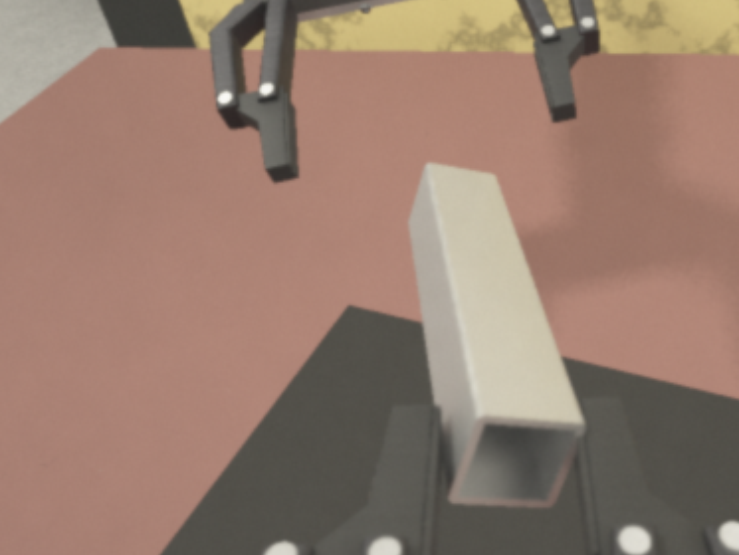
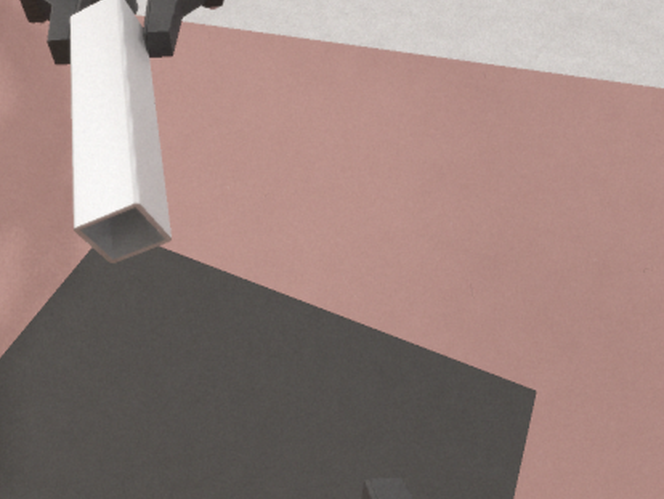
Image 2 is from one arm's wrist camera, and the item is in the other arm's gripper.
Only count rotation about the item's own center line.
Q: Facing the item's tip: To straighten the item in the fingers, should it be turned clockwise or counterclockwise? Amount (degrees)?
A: 18° clockwise

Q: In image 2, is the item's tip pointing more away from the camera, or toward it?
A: toward

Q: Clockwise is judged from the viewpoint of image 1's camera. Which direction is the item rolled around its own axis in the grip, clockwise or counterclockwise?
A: clockwise
